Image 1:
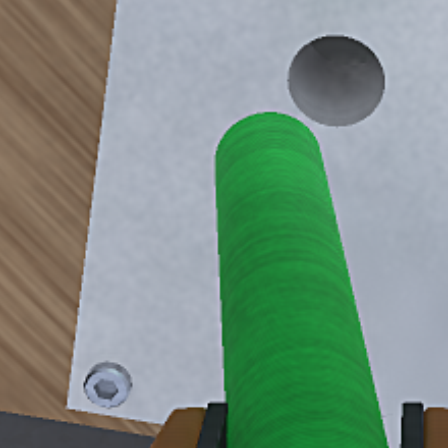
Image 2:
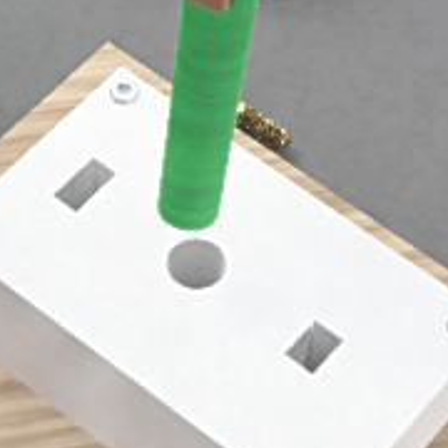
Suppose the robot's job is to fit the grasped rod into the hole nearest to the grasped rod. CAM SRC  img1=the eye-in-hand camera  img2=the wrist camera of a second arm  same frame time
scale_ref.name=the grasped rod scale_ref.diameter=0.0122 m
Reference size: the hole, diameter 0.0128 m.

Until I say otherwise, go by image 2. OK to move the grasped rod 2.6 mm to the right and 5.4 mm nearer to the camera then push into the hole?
No. That move goes the wrong way. Tilt the grasped rod's tail end 3° to the left and 9° nearer to the camera, pivoting on its tip. Move the grasped rod 2.6 mm to the right and 5.4 mm further from the camera. Then slide it straight in.
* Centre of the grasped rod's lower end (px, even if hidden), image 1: [267, 157]
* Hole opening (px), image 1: [336, 81]
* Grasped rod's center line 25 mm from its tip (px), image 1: [280, 251]
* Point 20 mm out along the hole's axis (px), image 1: [323, 140]
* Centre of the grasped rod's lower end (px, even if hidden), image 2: [187, 213]
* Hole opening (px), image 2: [196, 263]
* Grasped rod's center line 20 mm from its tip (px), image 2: [199, 135]
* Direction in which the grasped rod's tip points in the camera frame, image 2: [-0.08, 0.54, 0.84]
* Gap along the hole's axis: 25.3 mm
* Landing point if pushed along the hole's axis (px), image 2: [182, 284]
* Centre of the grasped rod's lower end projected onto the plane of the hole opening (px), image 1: [290, 80]

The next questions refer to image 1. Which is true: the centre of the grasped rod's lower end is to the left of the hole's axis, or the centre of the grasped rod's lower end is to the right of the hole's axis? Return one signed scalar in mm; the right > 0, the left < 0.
-5.8

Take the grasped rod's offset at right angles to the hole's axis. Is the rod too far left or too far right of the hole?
left

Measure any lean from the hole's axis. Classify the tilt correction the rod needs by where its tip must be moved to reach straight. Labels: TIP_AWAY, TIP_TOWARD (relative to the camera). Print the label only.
TIP_TOWARD

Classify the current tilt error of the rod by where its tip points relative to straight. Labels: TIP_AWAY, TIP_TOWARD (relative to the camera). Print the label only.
TIP_AWAY
